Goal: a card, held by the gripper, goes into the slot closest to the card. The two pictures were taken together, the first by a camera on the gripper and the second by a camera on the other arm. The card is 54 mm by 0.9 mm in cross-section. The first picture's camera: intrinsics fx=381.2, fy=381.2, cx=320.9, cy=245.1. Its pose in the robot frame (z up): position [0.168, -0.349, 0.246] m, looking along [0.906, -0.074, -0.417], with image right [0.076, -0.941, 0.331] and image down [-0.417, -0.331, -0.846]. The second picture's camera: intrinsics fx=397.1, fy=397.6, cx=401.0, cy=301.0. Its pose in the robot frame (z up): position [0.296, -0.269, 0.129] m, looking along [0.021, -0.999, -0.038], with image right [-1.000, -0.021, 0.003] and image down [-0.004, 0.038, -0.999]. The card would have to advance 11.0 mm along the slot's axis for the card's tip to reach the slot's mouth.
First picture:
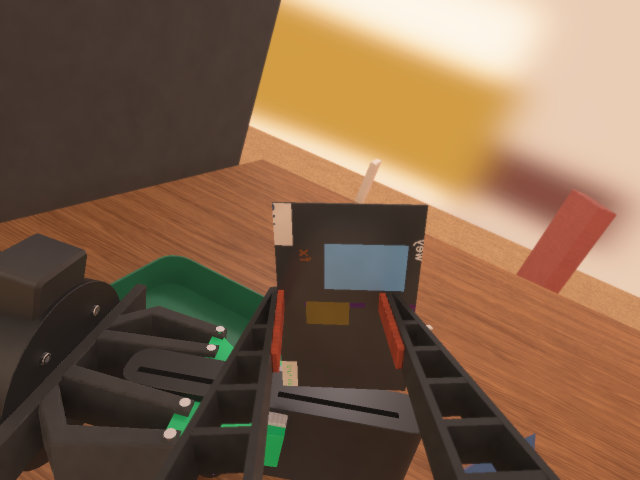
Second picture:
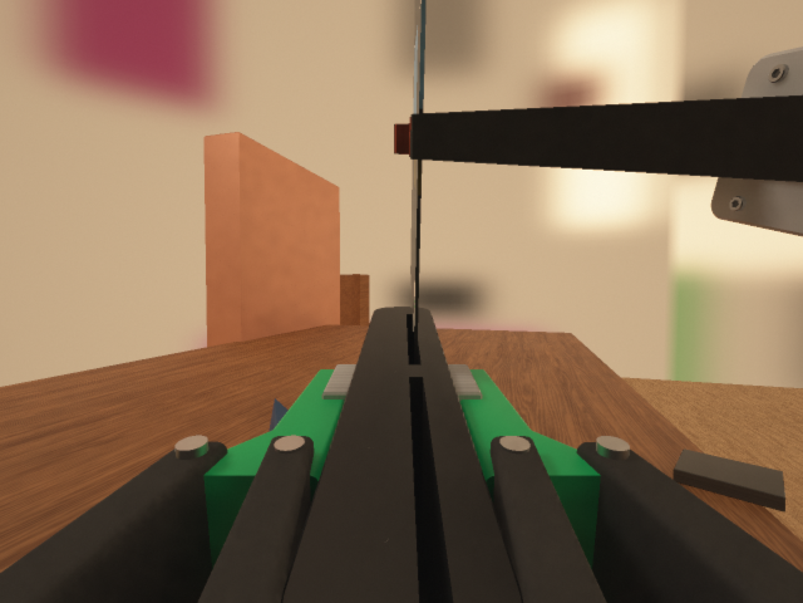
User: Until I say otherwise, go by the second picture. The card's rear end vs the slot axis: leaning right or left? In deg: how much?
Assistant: 1 deg right
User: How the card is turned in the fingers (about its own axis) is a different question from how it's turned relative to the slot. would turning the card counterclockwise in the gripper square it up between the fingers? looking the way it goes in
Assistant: yes
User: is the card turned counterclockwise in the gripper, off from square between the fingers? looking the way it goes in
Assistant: no
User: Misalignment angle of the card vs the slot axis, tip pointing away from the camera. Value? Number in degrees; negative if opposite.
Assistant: 11
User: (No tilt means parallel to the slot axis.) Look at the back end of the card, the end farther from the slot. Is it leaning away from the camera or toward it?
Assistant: Toward it
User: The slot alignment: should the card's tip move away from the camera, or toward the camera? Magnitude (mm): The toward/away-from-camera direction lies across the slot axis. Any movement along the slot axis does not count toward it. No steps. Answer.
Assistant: 0 mm
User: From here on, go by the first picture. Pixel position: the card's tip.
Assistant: (343, 387)
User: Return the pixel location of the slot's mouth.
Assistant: (338, 404)
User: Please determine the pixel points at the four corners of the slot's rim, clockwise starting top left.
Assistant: (278, 391), (398, 412), (399, 418), (277, 396)
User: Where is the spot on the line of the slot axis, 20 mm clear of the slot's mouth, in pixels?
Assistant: (347, 372)
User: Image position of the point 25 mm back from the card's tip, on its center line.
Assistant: (345, 343)
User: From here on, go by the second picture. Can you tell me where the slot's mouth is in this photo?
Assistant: (412, 333)
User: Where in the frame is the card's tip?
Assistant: (413, 299)
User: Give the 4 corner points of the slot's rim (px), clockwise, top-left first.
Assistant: (406, 313), (414, 313), (421, 364), (408, 364)
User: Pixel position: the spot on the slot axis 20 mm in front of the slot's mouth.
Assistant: (412, 270)
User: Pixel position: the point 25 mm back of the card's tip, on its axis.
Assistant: (414, 217)
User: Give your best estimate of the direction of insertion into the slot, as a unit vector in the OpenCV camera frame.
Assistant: [0.00, 0.98, 0.19]
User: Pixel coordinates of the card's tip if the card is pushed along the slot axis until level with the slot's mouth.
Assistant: (413, 333)
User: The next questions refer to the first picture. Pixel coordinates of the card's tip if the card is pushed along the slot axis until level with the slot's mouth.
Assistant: (338, 405)
